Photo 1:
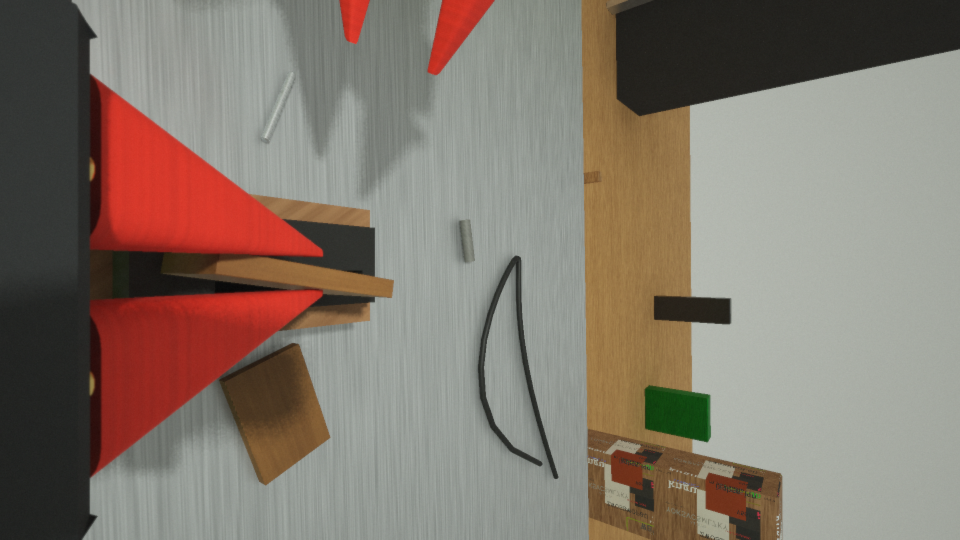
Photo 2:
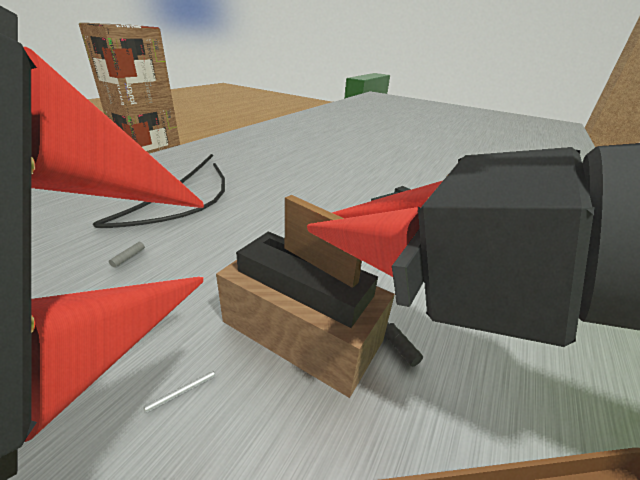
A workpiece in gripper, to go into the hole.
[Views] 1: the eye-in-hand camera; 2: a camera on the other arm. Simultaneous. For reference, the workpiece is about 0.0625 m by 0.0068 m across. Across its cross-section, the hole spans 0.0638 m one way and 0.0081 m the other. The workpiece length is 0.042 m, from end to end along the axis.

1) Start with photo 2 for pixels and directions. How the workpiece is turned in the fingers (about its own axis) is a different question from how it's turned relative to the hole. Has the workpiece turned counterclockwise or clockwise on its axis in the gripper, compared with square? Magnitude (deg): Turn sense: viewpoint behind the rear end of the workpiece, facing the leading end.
9° clockwise

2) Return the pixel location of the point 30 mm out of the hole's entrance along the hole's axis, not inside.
[301, 219]

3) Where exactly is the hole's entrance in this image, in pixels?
[300, 255]

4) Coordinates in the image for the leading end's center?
[319, 264]

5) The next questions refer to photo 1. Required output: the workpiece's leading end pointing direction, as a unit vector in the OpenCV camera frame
[-0.80, 0.00, 0.61]

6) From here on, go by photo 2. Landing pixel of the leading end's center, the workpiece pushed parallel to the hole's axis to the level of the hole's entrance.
[319, 264]

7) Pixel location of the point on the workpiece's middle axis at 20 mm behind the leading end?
[320, 240]

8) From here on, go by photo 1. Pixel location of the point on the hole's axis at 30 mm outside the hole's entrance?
[343, 281]

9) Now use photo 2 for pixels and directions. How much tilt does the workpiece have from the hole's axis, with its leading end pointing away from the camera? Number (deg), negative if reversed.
0

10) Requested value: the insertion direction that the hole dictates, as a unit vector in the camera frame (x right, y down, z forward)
[-0.06, 0.84, 0.55]

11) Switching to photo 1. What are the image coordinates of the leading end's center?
[257, 276]

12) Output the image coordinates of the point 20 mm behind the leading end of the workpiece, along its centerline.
[285, 277]

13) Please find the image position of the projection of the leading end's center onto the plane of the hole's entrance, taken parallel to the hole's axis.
[257, 276]

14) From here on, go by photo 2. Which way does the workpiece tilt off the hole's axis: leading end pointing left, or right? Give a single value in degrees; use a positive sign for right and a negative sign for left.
0

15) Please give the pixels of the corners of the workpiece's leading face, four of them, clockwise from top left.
[284, 248], [290, 244], [358, 283], [352, 288]

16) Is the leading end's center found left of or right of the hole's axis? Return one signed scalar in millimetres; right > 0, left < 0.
13.5

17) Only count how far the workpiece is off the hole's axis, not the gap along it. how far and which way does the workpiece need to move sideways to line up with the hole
13.5 mm left

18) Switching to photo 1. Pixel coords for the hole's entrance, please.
[298, 280]

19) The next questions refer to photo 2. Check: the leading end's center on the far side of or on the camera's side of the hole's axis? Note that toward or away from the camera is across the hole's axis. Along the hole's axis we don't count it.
Camera's side

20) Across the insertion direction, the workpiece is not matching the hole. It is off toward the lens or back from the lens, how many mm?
Toward the lens, 10.4 mm.

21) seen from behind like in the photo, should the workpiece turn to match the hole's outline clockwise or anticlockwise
anticlockwise

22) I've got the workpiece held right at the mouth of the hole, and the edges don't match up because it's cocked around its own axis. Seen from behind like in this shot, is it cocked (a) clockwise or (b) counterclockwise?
a
